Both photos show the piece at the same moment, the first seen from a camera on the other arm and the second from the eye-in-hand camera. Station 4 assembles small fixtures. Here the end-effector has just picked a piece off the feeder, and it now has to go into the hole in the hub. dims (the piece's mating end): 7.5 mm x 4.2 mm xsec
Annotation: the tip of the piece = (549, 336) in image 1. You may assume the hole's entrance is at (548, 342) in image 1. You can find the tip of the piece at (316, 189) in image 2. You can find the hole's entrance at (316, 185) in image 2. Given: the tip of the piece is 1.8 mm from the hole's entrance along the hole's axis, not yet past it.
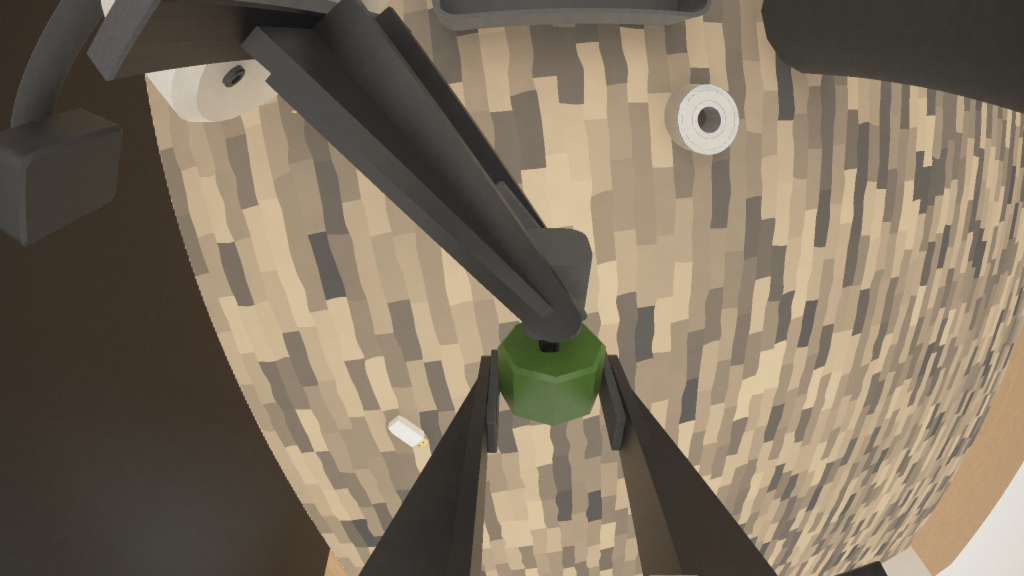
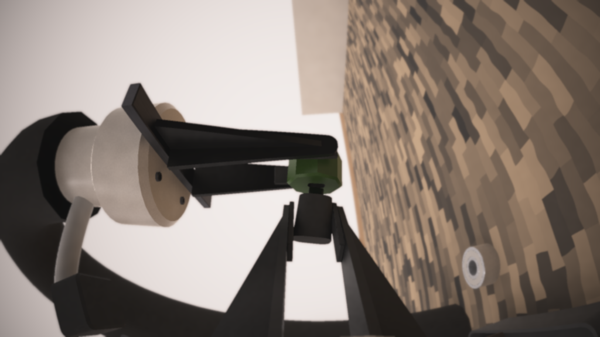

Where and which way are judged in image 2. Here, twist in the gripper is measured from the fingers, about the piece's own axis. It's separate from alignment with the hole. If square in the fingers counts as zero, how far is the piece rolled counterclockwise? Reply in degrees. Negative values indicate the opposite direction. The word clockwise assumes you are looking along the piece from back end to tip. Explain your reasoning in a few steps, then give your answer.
Across its tip, its midline runs from (308, 188) to (323, 189)
Square in the fingers, that would run from (308, 188) to (323, 189)
So it's rolled about 0°
So: 0
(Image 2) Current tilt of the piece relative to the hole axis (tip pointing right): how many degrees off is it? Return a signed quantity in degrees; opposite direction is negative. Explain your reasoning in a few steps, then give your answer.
Tip at (316, 189)
20 mm back along its center line: (312, 227)
If it were straight, that would be at (314, 227)
The difference has a component of 2.0 px left
At about 2.08 px/mm, that's 2.0 / 2.08 = 1.0 mm
Its back end leans asin(1.0 / 20) = 3° that way, so its tip points right
So: 3
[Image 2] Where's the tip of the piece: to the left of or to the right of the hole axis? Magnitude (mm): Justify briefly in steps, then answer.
Tip at (316, 189), hole at (316, 185)
Gap along the axis ≈ 1.8 mm
Pushed straight in, it lands at (316, 185)
Its miss has a component of 0.0 px right
Scale that way ≈ 1.96 px/mm
Offset = 0.0 / 1.96 = 0.0 mm
So: 0.0 mm
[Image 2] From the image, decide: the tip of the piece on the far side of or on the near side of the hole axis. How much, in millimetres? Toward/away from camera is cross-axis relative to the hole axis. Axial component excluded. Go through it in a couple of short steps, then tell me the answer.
Image 2: tip at (316, 189), hole at (316, 185)
Image 1: tip at (549, 336), hole at (548, 342)
Let g be the gap along the axis, d the offset away from image 2's camera, and s the offset to the right in image 2
s ≈ 0.0 mm
In image 2 it looks 1.8 mm out along the axis: 0.92 g + 0.39 d = 1.8
In image 1 it looks 0.2 mm across the axis (right is positive): 0.99 d - 0.16 s = 0.2
Solving: g = 1.9 mm, d = 0.2 mm
So: 0.2 mm to the far side
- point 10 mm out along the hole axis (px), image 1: (550, 310)
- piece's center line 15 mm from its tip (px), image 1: (552, 288)
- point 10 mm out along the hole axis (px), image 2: (315, 204)
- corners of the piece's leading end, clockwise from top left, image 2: (309, 186), (324, 188), (323, 191), (308, 189)
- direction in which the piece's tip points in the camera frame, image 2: [0.11, -0.89, 0.45]
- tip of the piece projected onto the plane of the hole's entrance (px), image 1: (549, 342)
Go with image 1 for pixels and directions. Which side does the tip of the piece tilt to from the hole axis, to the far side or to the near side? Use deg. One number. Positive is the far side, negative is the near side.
3
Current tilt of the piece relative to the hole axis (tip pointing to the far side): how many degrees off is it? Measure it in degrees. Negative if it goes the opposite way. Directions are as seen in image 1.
3
